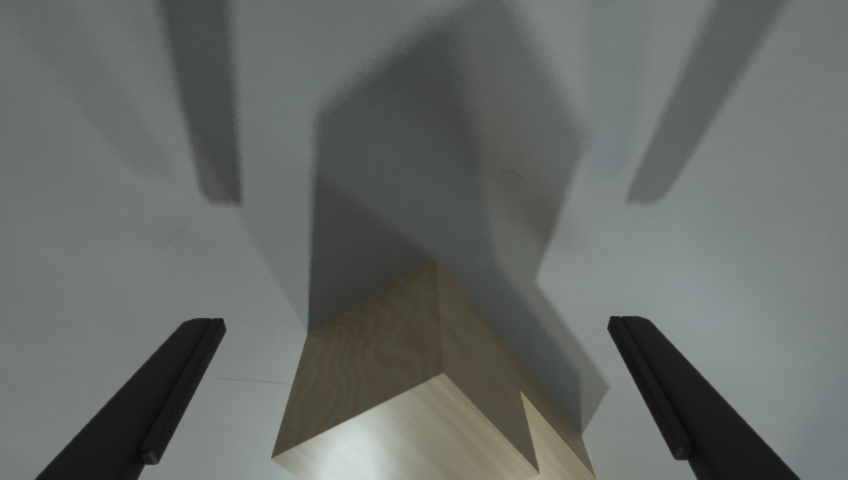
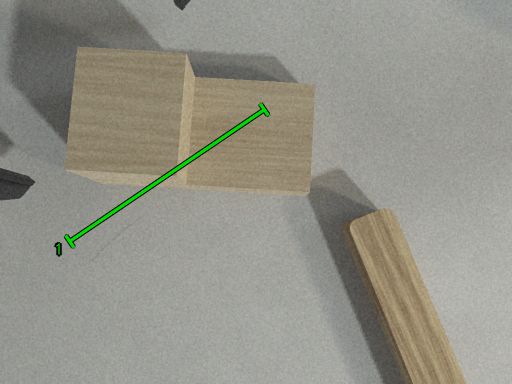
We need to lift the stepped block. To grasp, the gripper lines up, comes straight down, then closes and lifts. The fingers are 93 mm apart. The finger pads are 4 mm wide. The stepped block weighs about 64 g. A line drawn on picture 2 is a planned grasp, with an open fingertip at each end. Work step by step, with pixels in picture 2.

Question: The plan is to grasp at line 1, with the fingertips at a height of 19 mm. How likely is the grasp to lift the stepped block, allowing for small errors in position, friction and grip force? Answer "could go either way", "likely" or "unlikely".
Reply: Open fingertips: (69, 241) and (264, 109)
Way in: clear.
The fingers overlap it by 21 mm from their tips.
They meet a corner or a slope.
That's too steep for friction to hold.
Answer: unlikely
